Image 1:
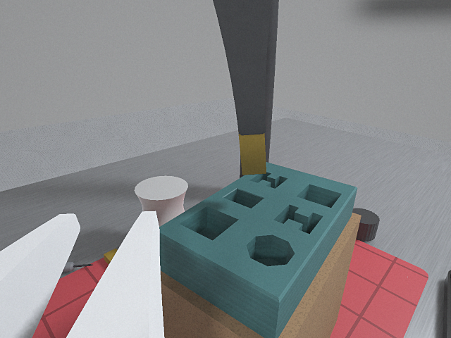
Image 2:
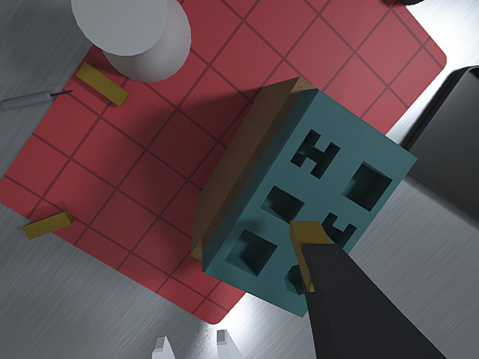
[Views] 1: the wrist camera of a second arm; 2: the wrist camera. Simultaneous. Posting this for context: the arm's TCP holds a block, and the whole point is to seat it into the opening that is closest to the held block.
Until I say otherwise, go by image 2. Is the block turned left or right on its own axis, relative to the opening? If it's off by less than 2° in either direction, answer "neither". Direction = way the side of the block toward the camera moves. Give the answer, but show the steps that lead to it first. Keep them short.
Across its tip, its midline runs from (290, 227) to (316, 227)
Matched to the opening, that would run from (292, 221) to (314, 233)
So it's rolled about 31° left
Answer: left
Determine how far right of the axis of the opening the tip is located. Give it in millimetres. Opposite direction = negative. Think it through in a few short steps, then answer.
Tip at (303, 227), opening at (282, 205)
Gap along the axis ≈ 23.4 mm
Pushed straight in, it lands at (291, 212)
Its miss has a component of 9.9 px right
Scale that way ≈ 1.51 px/mm
Offset = 9.9 / 1.51 = 6.6 mm
Answer: 6.6
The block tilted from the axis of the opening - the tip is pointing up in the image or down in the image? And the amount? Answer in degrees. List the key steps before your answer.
Tip at (303, 227)
10 mm back along its center line: (307, 236)
If it were straight, that would be at (309, 235)
The difference has a component of 1.0 px down in the image
At about 1.71 px/mm, that's 1.0 / 1.71 = 0.6 mm
Its tail end leans asin(0.6 / 10) = 3° that way, so its tip points up in the image
Answer: 3° up
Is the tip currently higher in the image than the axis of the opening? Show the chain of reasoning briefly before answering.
Tip at (303, 227), opening at (282, 205)
Gap along the axis ≈ 23.4 mm
Pushed straight in, it lands at (291, 212)
Its miss has a component of 7.4 px down in the image
Scale that way ≈ 1.46 px/mm
Offset = 7.4 / 1.46 = 5.1 mm
Answer: no
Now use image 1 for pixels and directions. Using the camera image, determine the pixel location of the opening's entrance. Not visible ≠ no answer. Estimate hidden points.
(243, 197)
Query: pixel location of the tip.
(254, 171)
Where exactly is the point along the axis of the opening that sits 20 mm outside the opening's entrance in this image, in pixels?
(244, 172)
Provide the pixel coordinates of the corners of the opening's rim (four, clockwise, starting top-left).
(223, 197), (236, 188), (263, 197), (251, 207)
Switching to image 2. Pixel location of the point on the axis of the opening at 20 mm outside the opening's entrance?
(291, 217)
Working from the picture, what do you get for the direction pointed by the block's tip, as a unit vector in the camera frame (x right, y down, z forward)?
[0.00, -0.31, 0.95]
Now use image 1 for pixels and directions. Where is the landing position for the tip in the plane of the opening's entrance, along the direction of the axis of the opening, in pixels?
(252, 201)
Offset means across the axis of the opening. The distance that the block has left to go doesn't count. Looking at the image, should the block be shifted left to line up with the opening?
Yes
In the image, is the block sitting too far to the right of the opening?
Yes
